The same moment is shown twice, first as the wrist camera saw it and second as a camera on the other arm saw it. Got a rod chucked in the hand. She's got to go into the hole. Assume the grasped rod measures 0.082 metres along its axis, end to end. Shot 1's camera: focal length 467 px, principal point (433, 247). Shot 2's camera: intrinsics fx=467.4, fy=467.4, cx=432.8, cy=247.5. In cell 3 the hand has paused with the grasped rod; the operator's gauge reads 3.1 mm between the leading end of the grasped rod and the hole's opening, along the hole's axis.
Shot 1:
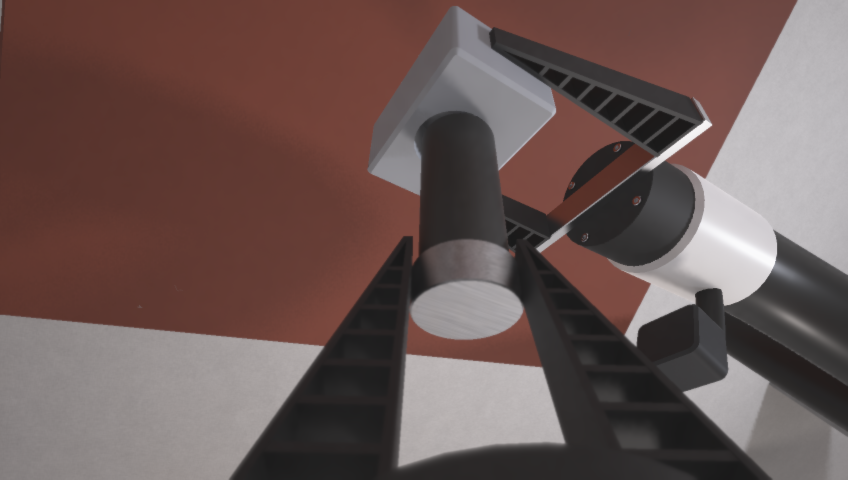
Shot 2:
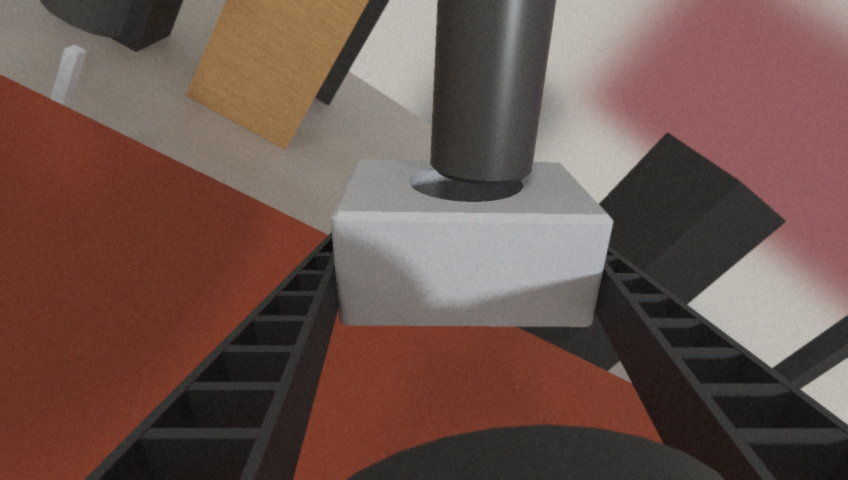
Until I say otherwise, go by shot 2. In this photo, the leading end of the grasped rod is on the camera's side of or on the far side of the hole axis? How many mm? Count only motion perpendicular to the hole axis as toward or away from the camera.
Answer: far side, 1.3 mm
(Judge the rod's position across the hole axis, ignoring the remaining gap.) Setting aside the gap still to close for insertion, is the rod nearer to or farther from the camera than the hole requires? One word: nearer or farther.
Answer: farther
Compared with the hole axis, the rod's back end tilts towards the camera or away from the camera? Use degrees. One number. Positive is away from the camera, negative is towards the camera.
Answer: 0.5
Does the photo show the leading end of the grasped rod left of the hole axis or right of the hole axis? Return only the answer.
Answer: right
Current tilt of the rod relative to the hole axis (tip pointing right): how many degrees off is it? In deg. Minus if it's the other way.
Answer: -1.5
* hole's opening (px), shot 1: (453, 144)
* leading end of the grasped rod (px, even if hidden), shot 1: (457, 141)
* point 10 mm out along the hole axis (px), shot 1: (454, 160)
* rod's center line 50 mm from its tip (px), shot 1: (462, 232)
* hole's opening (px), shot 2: (465, 181)
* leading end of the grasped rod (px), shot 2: (480, 170)
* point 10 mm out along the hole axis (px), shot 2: (467, 148)
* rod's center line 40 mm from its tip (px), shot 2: (494, 21)
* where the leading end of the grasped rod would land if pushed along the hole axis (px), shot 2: (479, 181)
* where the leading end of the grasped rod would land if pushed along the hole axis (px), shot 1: (457, 136)
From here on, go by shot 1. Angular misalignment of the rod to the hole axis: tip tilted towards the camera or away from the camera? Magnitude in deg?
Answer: away, 1.5 deg
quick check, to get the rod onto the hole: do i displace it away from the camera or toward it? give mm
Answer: away from the camera, 3.9 mm
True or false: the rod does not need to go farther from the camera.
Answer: False
